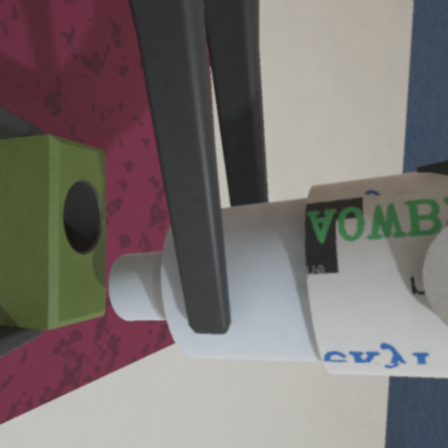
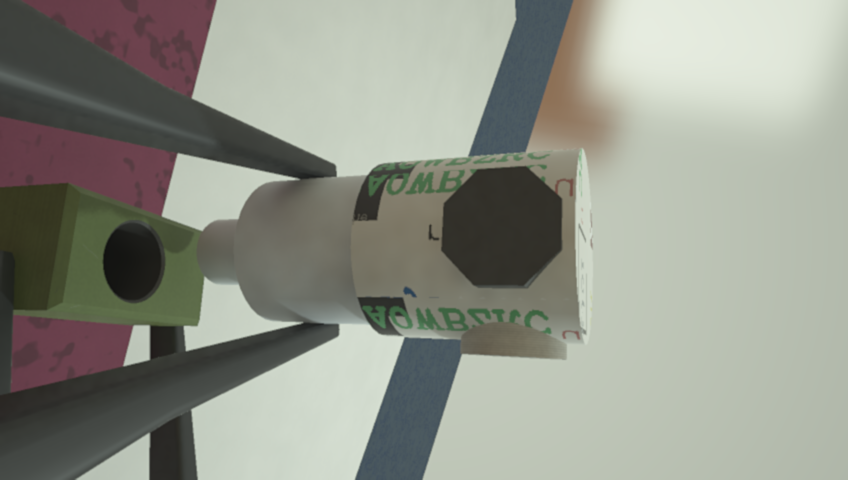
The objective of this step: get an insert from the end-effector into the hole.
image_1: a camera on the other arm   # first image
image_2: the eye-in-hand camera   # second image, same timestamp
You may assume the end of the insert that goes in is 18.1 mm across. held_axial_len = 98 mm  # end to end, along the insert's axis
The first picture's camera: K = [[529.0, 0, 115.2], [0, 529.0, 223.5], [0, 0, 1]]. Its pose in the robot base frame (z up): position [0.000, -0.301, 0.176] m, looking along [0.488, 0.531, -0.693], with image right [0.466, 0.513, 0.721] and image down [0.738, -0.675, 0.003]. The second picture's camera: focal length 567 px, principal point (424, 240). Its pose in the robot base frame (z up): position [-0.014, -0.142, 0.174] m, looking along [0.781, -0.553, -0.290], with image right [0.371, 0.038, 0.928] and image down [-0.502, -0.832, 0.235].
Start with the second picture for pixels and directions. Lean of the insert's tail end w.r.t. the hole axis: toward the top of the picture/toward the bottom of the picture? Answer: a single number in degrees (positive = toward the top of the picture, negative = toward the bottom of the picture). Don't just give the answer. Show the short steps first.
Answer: Tip at (218, 252)
50 mm back along its center line: (383, 249)
If it were straight, that would be at (390, 248)
The difference has a component of 1.3 px toward the bottom of the picture
At about 3.99 px/mm, that's 1.3 / 3.99 = 0.3 mm
Its tail end leans asin(0.3 / 50) = 0° that way
=> 0

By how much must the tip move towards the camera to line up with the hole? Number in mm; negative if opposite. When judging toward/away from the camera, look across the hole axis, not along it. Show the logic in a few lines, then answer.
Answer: The second picture: tip at (218, 252), hole at (136, 261)
The first picture: tip at (124, 287), hole at (84, 217)
Let g be the gap along the axis, d the offset away from the second picture's camera, and s the offset downward in the second picture
s ≈ -2.0 mm
In the second picture it looks 20.5 mm out along the axis: 0.74 g + 0.67 d + 0.01 s = 20.5
In the first picture it looks 19.5 mm across the axis (down is positive): 0.99 d + 0.16 s = 19.5
Solving: g = 9.6 mm, d = 20.0 mm
=> 20.0

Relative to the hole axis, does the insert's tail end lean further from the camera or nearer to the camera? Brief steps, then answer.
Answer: Tip at (218, 252)
50 mm back along its center line: (383, 249)
If it were straight, that would be at (390, 248)
The difference has a component of 6.3 px nearer to the camera
At about 1.29 px/mm, that's 6.3 / 1.29 = 4.9 mm
Its tail end leans asin(4.9 / 50) = 6° that way, so its tip points further from the camera
=> Nearer

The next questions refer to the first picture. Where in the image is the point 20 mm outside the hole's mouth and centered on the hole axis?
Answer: (150, 216)

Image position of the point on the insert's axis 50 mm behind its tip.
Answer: (314, 277)

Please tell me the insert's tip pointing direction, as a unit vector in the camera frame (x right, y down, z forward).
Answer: [-0.86, 0.10, 0.50]

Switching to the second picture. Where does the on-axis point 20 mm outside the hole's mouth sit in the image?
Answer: (206, 260)

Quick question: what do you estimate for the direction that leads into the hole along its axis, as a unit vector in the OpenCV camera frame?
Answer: [-0.97, 0.03, 0.26]

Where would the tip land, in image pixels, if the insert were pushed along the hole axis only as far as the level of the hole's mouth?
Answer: (189, 252)

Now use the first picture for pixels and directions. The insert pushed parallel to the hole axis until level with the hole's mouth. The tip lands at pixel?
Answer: (95, 285)
